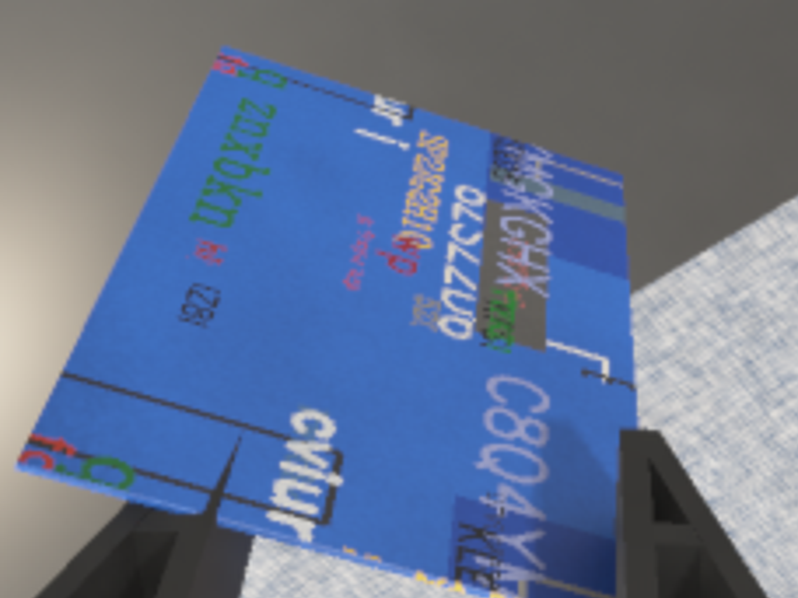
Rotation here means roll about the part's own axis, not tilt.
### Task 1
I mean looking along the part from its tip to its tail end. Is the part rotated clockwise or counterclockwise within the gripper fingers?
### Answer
counterclockwise
